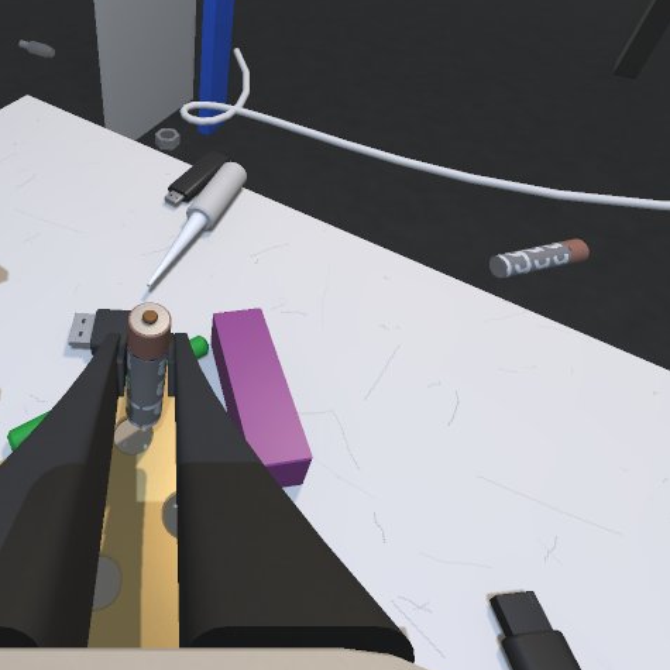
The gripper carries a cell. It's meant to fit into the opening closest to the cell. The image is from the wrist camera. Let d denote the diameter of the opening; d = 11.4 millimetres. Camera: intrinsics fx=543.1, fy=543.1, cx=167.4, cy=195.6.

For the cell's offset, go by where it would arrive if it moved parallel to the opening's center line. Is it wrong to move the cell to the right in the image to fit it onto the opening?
Yes
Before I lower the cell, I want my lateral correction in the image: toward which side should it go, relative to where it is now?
The left.
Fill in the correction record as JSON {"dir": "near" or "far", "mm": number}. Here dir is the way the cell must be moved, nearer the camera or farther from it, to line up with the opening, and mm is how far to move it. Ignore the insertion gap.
{"dir": "near", "mm": 2}
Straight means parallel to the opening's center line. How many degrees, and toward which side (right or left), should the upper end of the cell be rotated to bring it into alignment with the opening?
4° to the left
